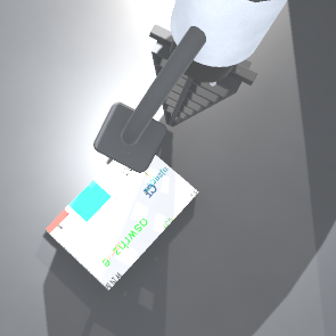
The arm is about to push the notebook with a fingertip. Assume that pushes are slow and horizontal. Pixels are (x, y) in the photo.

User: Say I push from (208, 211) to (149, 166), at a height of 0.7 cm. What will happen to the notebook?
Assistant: It slides, and turns counterclockwise by about 30° (seen from above).

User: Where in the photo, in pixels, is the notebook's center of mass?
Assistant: (122, 211)
